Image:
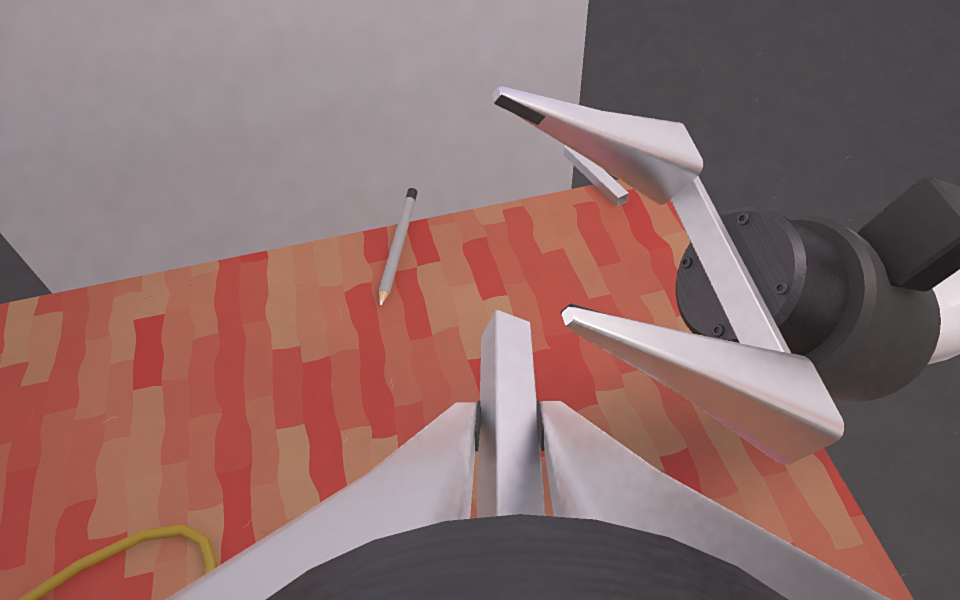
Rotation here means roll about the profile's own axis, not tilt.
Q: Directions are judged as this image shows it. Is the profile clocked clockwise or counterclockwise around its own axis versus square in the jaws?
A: Clockwise
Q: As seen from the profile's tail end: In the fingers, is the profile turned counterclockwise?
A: No
